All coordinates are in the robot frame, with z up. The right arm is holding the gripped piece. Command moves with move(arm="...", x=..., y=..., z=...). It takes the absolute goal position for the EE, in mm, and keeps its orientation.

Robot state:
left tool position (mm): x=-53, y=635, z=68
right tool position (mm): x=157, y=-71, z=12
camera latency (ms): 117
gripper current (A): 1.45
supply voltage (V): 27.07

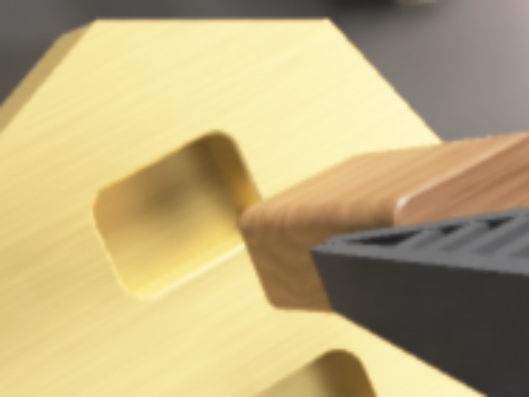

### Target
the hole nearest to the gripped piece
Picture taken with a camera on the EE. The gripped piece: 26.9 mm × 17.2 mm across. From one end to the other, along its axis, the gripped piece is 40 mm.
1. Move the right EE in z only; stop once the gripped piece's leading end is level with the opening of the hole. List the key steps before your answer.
Now at x=157, y=-71, z=12
Move by x=0, y=0, z=-20
x: 157 + 0 = 157
y: -71 + 0 = -71
z: 12 - 20 = -8
Answer: move(arm="right", x=157, y=-71, z=-8)
